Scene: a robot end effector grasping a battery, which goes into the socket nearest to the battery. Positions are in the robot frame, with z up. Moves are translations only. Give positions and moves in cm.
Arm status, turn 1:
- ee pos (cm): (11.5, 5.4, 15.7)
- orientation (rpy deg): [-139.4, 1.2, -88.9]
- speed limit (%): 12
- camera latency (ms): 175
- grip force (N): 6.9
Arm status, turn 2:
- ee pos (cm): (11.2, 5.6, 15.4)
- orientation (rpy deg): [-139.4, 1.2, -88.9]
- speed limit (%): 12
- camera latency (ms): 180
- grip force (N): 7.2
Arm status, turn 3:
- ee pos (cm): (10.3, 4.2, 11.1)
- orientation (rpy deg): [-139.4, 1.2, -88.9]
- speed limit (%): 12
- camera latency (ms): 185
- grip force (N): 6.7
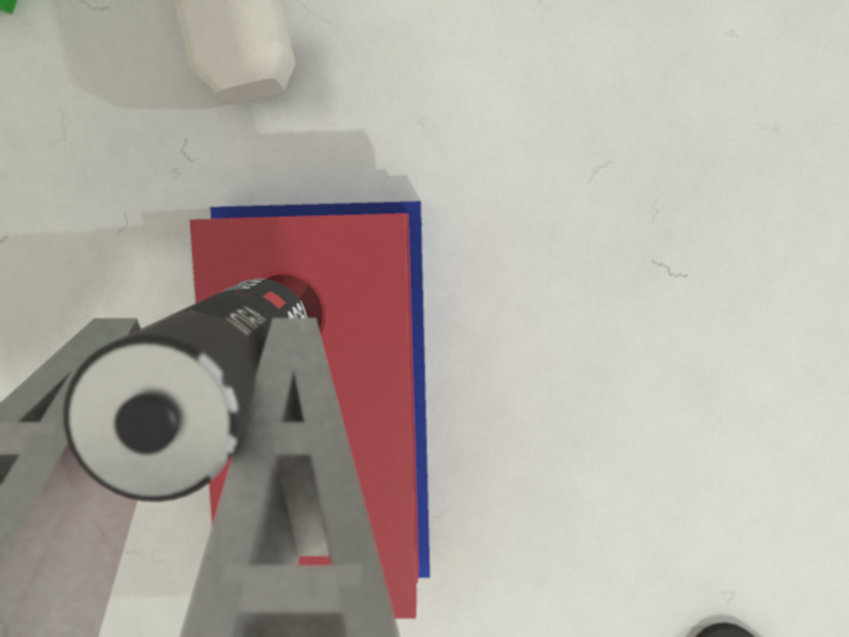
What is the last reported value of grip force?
6.7 N

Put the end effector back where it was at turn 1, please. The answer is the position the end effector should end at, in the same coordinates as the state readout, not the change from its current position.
(11.5, 5.4, 15.7)

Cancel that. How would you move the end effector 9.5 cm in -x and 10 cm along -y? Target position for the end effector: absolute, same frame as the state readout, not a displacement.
(0.8, -5.8, 11.1)
